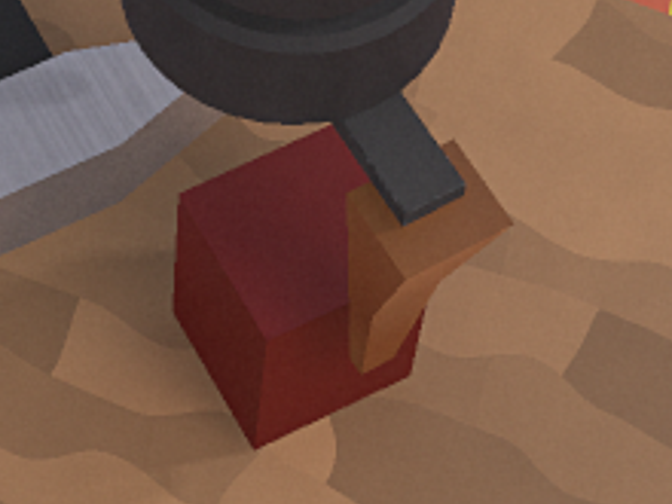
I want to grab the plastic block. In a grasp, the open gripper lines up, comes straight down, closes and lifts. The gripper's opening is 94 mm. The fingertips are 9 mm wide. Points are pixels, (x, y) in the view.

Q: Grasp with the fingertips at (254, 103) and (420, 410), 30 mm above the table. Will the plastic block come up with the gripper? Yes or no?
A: Yes
